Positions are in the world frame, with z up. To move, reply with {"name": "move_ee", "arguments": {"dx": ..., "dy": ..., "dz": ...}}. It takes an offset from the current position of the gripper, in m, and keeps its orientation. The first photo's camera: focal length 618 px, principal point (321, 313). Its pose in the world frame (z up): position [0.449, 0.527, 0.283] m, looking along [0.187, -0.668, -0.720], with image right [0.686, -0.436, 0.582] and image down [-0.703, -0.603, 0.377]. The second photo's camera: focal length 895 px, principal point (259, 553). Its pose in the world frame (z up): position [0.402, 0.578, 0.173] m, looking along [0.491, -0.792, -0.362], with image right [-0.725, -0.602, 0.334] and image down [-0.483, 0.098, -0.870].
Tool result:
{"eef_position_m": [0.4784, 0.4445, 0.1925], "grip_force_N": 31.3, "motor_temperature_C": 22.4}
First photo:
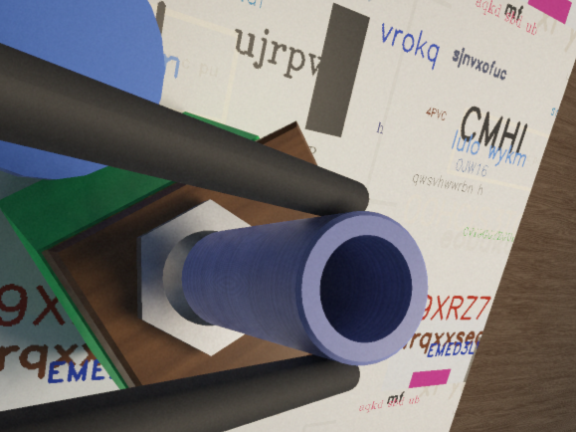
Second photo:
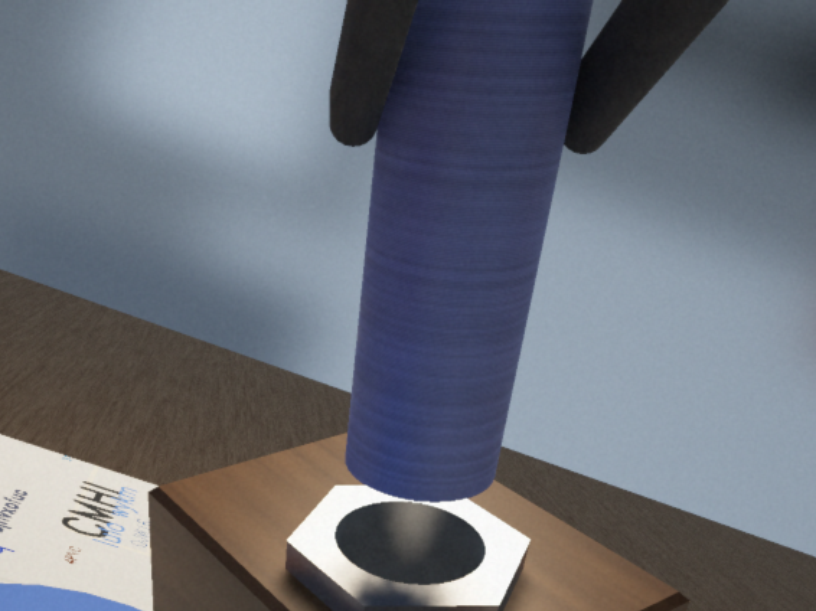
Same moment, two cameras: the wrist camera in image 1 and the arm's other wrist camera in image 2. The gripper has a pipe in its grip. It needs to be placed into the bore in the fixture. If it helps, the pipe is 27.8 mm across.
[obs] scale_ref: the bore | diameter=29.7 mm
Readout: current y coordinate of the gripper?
0.4445 m

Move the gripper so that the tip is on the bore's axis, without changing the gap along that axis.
{"name": "move_ee", "arguments": {"dx": -0.0005, "dy": 0.0002, "dz": 0.0000}}

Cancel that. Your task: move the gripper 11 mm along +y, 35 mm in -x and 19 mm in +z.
{"name": "move_ee", "arguments": {"dx": -0.0350, "dy": 0.0110, "dz": 0.0190}}
